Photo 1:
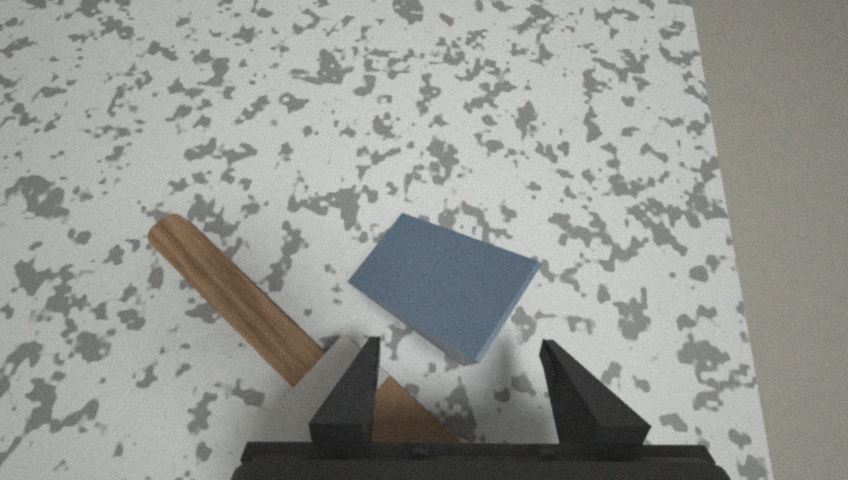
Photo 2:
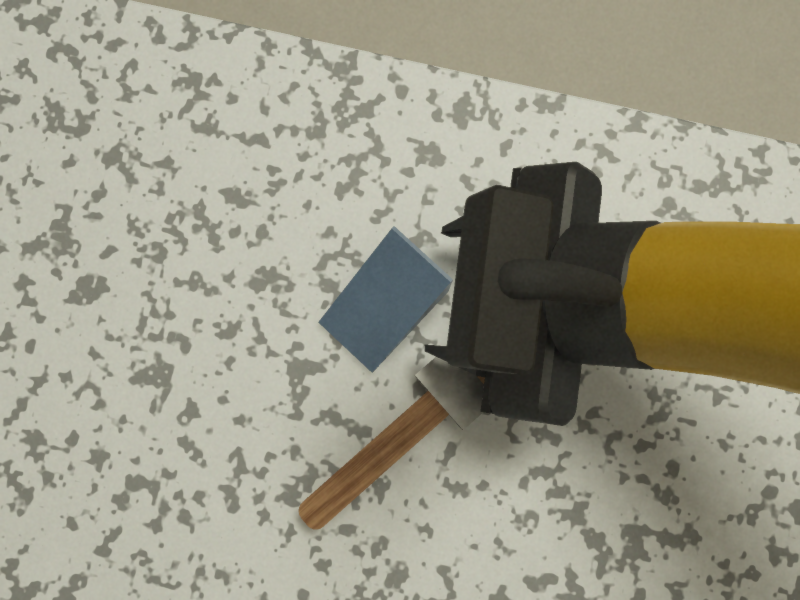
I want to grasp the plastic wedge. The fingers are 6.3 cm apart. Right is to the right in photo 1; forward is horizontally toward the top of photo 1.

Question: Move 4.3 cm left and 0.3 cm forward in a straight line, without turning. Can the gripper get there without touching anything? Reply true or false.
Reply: false
